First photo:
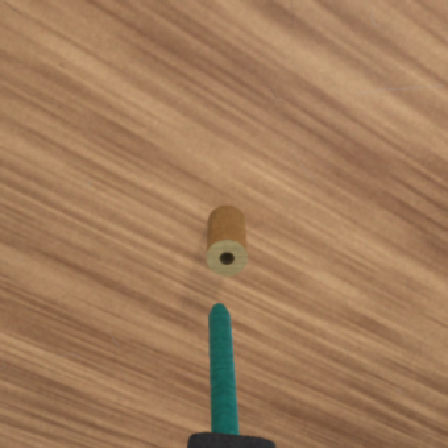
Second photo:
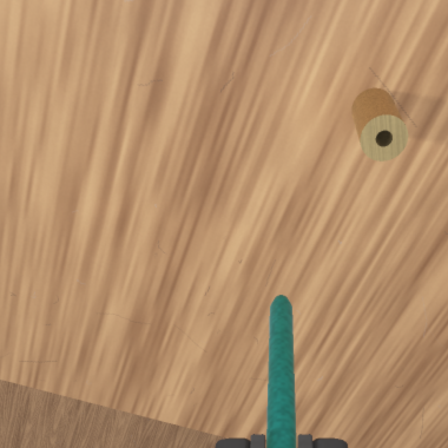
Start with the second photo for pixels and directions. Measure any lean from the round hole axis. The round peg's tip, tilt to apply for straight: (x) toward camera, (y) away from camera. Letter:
x

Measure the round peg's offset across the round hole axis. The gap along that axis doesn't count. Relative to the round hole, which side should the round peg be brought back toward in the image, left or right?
Right

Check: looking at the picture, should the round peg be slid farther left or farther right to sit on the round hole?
Farther right

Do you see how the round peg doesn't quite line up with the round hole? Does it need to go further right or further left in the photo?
It needs to go further right.
